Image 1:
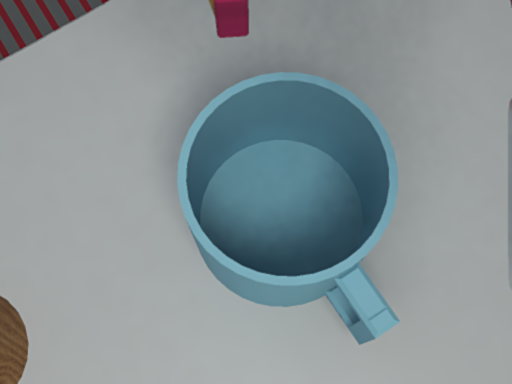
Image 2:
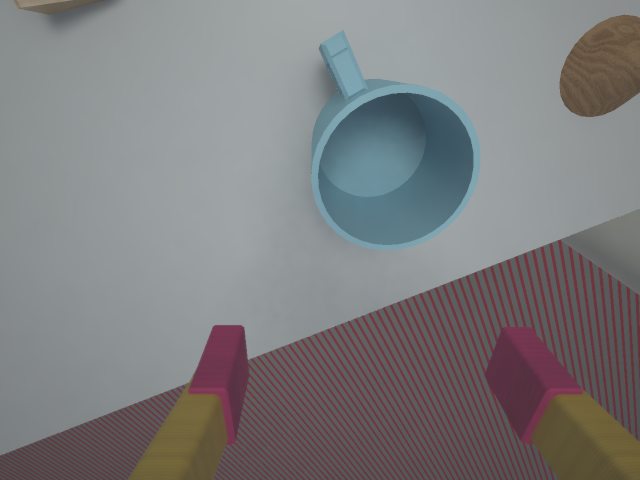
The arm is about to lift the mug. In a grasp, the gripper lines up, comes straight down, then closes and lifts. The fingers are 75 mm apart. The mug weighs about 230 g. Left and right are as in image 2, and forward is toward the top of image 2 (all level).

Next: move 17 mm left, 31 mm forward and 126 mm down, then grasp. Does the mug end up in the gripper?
Yes.

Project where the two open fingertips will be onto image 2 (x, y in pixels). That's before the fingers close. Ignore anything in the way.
(250, 153) and (375, 156)

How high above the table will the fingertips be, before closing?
49 mm

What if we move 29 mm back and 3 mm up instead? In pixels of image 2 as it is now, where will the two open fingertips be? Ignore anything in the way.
(254, 418) and (474, 418)
